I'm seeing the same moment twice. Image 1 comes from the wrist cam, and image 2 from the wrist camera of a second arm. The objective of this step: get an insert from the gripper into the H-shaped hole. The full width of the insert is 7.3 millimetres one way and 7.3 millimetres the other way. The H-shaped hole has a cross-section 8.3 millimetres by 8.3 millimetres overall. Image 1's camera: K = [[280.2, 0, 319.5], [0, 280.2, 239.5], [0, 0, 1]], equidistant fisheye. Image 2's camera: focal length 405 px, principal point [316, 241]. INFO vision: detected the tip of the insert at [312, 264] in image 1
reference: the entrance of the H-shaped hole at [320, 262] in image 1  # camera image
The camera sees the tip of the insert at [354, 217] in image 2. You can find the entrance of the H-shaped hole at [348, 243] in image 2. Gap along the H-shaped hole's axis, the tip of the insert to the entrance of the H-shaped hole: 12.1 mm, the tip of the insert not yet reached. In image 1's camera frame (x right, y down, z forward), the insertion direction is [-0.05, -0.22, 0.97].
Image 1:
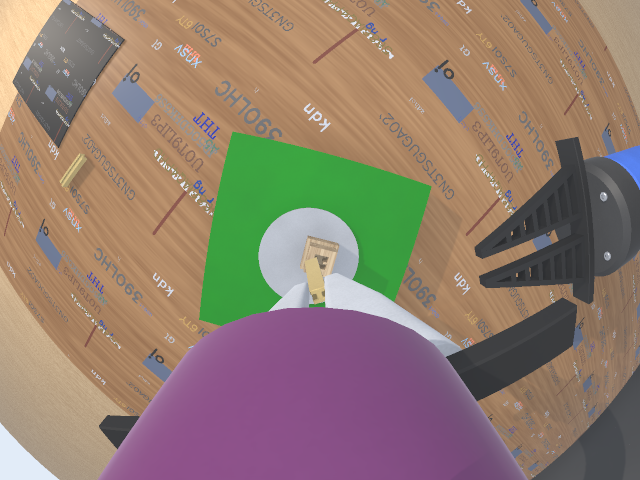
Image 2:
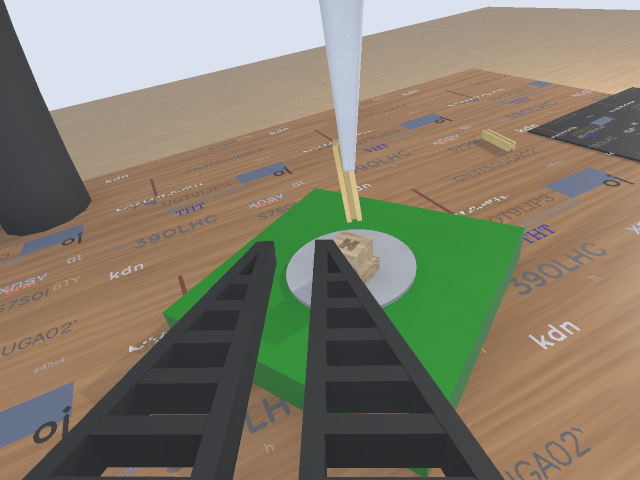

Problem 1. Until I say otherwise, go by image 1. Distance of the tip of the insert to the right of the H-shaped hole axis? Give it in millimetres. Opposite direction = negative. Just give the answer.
-5

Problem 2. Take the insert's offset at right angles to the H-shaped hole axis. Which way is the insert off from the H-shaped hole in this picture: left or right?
left

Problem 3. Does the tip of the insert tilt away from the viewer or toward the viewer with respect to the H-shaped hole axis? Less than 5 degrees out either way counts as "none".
none

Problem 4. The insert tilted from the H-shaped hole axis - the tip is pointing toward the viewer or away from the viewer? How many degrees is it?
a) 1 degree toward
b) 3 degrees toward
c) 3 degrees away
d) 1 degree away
b

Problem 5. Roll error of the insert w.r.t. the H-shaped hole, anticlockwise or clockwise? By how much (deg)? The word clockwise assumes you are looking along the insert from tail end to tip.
33 degrees anticlockwise

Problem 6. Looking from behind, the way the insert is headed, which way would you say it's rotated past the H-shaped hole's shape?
Counterclockwise.

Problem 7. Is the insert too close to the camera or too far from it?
Too close
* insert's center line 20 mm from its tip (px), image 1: [315, 278]
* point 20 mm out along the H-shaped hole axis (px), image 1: [322, 273]
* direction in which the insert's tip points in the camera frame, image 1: [-0.11, -0.27, 0.96]
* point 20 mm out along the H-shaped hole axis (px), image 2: [344, 209]
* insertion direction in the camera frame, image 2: [0.14, 0.81, 0.56]
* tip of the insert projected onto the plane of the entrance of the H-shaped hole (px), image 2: [356, 238]
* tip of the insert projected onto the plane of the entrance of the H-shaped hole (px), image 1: [311, 258]

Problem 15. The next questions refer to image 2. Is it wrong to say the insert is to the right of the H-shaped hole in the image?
No
